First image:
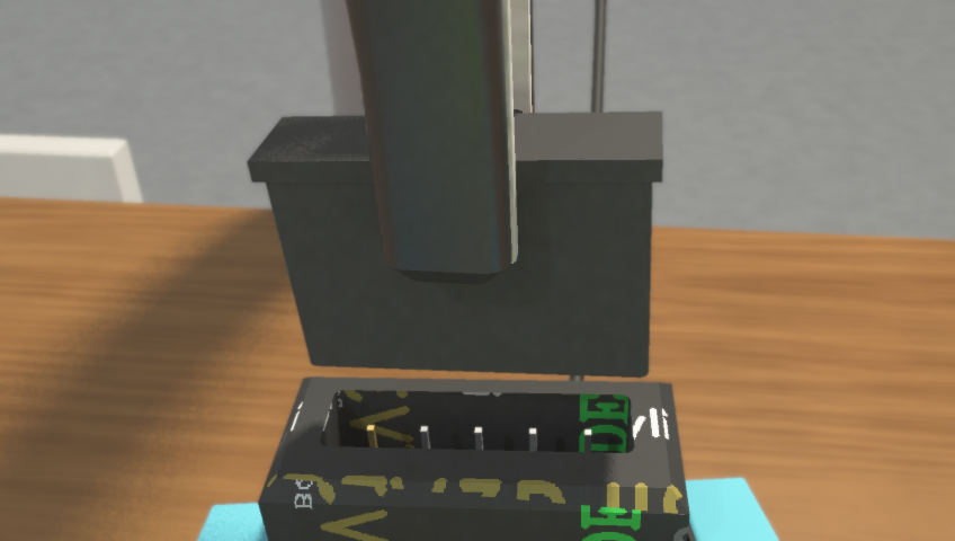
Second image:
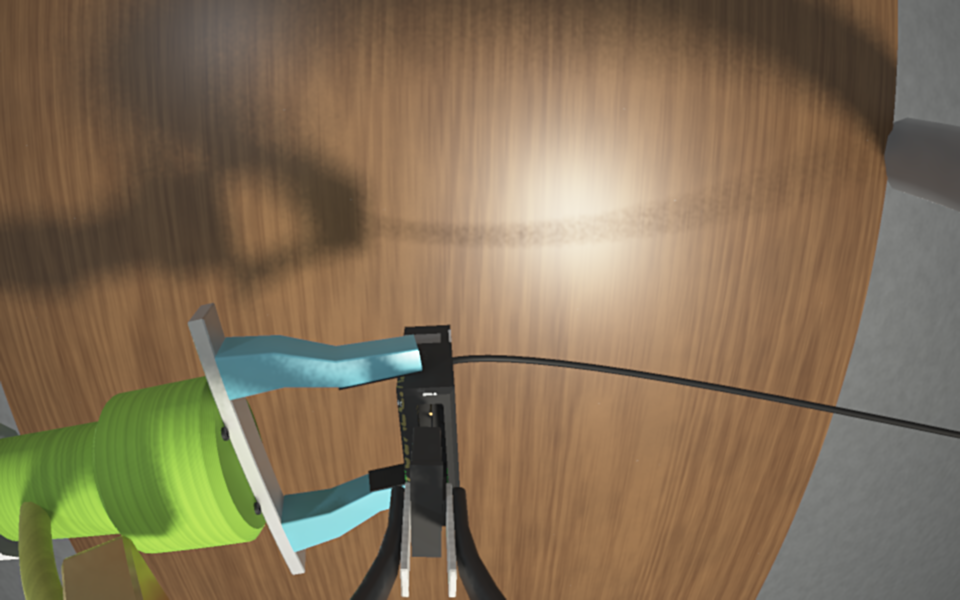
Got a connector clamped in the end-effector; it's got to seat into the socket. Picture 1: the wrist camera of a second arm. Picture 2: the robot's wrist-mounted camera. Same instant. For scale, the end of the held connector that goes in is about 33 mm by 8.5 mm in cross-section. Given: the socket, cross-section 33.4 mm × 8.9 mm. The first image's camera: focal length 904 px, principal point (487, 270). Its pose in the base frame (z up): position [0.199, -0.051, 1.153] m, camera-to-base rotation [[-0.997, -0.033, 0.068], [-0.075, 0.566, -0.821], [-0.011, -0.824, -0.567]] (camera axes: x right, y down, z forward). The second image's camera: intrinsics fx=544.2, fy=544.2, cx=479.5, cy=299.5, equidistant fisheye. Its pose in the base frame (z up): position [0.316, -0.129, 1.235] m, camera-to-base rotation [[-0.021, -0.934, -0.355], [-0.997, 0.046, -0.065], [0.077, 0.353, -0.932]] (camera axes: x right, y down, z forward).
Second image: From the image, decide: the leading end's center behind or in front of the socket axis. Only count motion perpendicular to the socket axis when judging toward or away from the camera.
behind
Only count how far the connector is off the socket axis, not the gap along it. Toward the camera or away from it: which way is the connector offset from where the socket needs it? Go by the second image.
Away
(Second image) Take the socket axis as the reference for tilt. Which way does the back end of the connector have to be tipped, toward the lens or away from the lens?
Away from the lens
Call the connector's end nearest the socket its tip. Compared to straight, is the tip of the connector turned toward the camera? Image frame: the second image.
No
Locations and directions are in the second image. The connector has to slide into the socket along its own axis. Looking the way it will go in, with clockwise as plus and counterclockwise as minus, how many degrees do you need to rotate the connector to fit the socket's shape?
-4°
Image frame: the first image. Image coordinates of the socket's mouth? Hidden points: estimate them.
(477, 419)
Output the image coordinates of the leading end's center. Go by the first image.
(480, 345)
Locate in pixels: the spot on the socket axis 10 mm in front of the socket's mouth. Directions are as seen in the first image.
(472, 348)
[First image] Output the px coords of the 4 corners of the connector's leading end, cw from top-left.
(333, 316), (649, 324), (648, 380), (308, 368)
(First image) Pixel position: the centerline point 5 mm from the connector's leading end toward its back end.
(475, 305)
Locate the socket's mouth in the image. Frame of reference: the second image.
(433, 446)
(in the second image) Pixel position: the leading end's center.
(426, 470)
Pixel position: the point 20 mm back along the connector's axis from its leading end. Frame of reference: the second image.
(426, 508)
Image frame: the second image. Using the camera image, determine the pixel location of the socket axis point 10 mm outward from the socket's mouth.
(433, 463)
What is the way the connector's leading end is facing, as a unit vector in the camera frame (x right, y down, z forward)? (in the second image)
[-0.08, -0.28, 0.96]
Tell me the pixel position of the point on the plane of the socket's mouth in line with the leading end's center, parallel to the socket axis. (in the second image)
(426, 449)
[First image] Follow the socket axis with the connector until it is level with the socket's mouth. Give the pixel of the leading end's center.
(485, 434)
